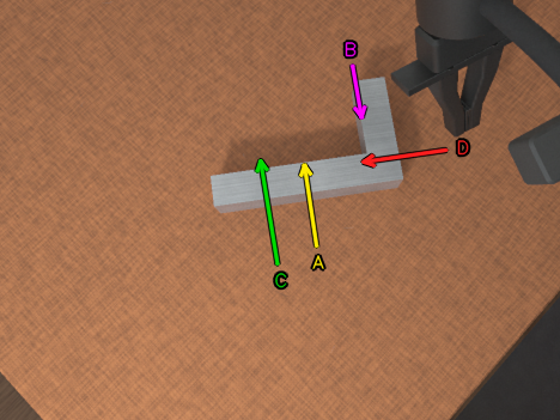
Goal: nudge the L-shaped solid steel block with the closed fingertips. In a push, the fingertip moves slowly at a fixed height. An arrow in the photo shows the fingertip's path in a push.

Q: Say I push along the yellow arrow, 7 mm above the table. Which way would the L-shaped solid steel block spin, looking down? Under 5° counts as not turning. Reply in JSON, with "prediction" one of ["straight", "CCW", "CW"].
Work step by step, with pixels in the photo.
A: The push goes from [316, 246] to [304, 165].
In the photo, it goes mostly up.
The center of mass is at [327, 163].
The push's line passes left of the center of mass.
Pushing up, left of the center of mass, turns it clockwise.
Answer: {"prediction": "CW"}
